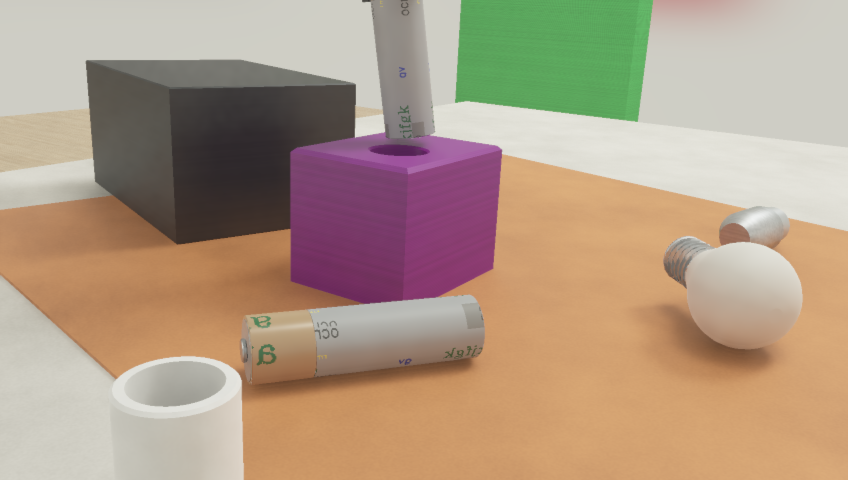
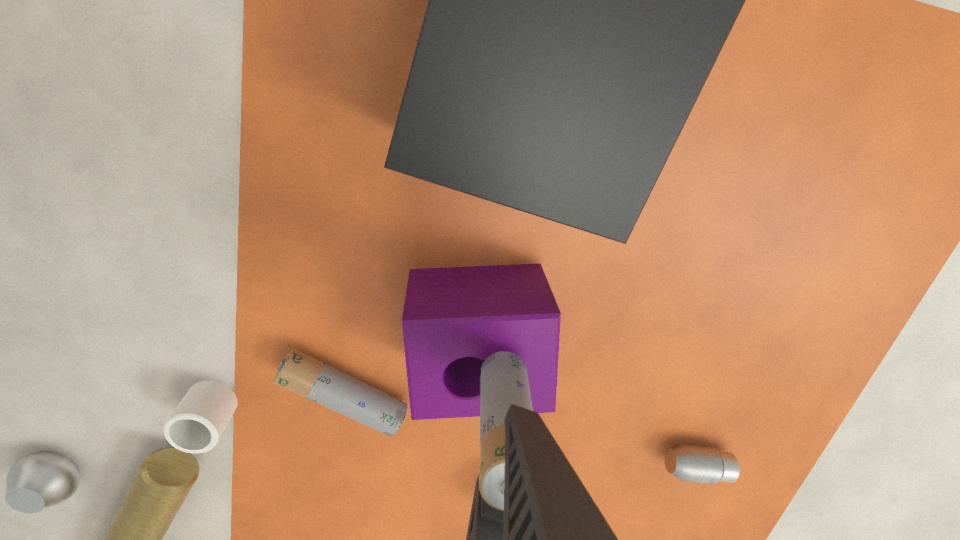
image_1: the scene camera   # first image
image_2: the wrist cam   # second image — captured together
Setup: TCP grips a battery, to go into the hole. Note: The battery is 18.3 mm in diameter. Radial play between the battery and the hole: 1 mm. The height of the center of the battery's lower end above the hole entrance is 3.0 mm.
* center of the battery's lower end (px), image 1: (410, 135)
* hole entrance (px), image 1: (398, 150)
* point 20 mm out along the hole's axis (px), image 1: (401, 92)
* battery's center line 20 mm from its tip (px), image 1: (404, 79)
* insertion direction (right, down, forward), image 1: [-0.05, 0.96, 0.29]
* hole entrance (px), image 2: (468, 378)
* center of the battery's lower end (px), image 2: (503, 371)
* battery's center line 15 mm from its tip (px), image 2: (505, 391)
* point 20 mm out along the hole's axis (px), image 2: (470, 411)
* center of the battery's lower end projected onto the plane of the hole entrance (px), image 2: (502, 366)
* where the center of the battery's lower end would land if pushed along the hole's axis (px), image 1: (410, 143)
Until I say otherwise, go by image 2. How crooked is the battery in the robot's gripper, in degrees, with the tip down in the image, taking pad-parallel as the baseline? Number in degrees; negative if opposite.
0
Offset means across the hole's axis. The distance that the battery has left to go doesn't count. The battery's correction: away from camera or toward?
Away from the camera.
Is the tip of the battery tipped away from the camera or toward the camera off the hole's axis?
away
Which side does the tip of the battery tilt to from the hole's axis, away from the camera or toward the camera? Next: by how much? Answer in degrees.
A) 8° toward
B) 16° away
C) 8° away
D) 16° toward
C
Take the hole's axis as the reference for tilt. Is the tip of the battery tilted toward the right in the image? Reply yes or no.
yes
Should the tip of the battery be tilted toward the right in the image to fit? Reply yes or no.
no
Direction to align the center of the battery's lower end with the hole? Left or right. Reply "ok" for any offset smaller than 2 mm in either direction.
left
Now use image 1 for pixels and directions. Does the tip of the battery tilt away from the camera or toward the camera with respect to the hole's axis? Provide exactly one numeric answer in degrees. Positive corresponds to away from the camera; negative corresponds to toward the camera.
-1
